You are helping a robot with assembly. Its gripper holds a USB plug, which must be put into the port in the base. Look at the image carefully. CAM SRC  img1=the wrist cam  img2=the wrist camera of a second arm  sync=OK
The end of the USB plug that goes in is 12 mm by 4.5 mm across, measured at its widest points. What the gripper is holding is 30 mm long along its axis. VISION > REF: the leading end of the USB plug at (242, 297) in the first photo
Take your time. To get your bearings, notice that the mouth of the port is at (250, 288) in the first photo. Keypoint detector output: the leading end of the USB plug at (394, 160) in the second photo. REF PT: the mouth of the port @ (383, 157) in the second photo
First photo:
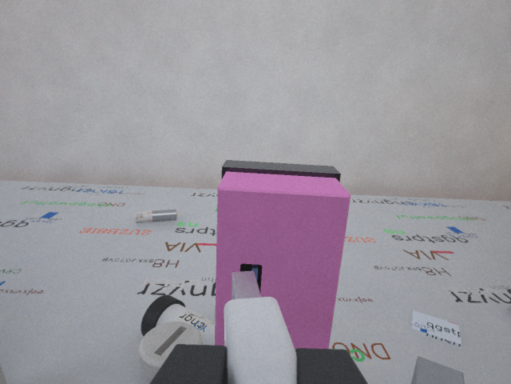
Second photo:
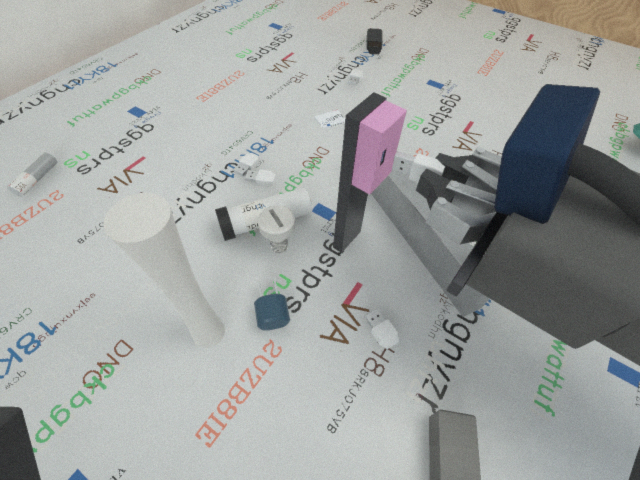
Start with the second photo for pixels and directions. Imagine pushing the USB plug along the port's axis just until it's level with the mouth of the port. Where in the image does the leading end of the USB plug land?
(383, 154)
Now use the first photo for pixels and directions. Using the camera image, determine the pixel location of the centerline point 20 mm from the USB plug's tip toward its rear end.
(257, 375)
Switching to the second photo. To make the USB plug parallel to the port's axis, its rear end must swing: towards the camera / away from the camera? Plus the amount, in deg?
towards, 6 degrees
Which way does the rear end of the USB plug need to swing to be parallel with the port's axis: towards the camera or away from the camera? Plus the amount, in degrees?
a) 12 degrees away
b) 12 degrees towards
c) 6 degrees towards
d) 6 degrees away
c
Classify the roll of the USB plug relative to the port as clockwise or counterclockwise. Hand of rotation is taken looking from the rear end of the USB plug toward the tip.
counterclockwise
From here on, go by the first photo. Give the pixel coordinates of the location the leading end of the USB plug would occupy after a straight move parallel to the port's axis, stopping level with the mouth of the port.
(245, 275)
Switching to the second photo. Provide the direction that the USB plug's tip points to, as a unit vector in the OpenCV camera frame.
[-0.89, -0.37, 0.28]
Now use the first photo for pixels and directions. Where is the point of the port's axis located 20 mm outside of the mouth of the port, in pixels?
(244, 354)
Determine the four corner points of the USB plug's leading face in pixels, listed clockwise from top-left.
(231, 271), (254, 270), (253, 321), (232, 323)
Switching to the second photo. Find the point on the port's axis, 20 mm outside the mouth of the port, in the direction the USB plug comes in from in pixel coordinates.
(410, 171)
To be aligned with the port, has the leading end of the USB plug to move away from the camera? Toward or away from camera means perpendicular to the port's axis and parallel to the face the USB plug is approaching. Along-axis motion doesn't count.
yes
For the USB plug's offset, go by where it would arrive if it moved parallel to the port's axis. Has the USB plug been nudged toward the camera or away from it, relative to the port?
Toward it
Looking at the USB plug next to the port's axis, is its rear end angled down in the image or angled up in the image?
up
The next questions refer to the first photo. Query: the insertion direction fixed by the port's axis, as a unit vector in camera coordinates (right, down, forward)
[0.03, -0.28, 0.96]
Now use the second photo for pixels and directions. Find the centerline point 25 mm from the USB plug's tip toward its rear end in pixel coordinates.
(433, 173)
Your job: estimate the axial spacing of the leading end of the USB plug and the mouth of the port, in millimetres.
8.4 mm
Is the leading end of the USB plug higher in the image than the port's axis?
yes
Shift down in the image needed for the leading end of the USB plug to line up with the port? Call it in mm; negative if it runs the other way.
+1.5
